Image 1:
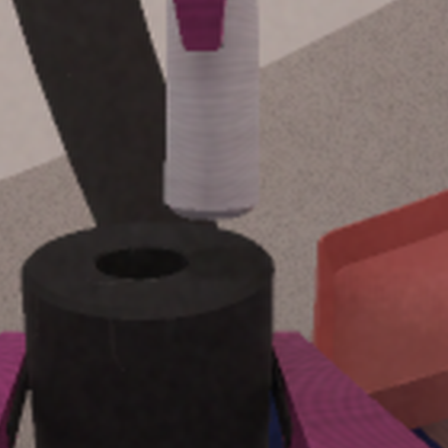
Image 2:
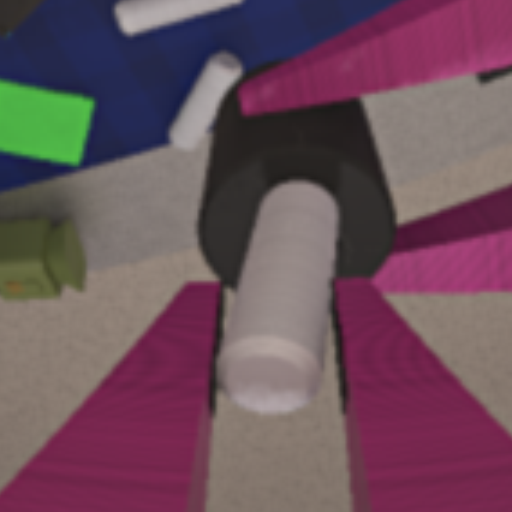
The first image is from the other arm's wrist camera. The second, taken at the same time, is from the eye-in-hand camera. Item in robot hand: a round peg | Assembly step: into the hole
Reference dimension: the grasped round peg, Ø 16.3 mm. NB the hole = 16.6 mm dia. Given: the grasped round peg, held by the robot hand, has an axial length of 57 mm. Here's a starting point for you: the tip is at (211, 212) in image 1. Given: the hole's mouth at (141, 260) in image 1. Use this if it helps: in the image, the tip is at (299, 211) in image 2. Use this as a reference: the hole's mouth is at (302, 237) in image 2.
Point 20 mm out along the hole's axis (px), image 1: (138, 155)
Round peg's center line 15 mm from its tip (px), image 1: (212, 129)
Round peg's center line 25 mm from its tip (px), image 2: (288, 273)
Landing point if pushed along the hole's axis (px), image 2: (298, 191)
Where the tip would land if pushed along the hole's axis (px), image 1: (212, 260)
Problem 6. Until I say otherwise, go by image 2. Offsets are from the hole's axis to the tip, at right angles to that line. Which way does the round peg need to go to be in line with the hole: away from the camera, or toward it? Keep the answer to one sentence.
It needs to go away from the camera.
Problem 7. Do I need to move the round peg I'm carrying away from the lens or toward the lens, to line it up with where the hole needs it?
I need to move it away from the lens.
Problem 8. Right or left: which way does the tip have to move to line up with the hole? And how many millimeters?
0.1 mm right
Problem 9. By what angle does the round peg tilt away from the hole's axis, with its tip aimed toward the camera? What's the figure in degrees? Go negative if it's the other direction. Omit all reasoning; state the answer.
-1
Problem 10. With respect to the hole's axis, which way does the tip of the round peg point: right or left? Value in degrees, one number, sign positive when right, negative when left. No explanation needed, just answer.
+7
